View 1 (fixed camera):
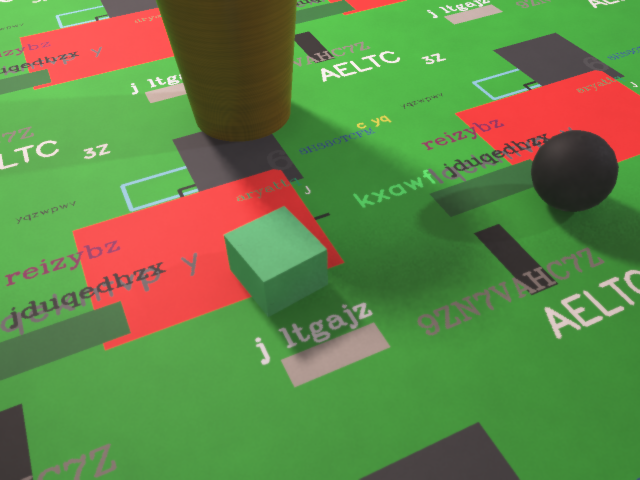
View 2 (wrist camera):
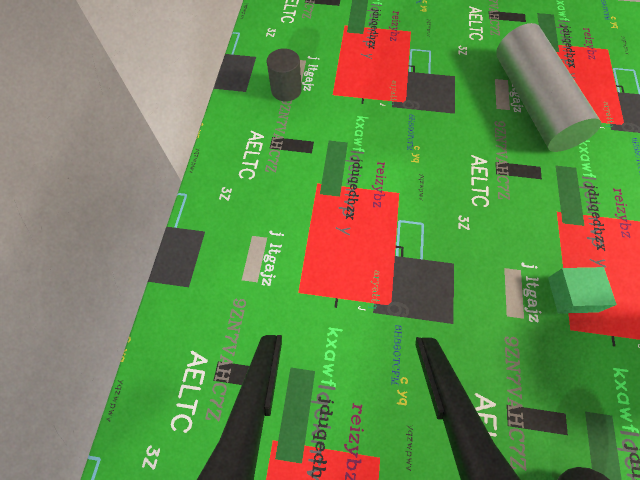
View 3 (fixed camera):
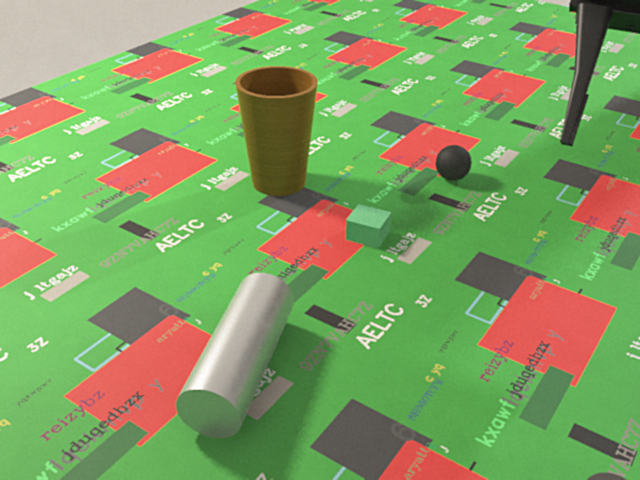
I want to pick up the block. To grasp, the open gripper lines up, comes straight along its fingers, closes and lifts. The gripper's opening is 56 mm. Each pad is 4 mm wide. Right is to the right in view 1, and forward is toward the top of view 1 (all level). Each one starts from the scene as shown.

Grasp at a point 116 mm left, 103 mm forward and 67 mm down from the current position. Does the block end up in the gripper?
Yes.

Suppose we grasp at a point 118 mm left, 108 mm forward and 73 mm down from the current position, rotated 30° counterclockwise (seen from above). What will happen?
A finger hits the cup on the way in.

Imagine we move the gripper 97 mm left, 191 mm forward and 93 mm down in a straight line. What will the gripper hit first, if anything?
The table

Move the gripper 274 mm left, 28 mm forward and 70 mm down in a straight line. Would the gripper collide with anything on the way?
Yes.
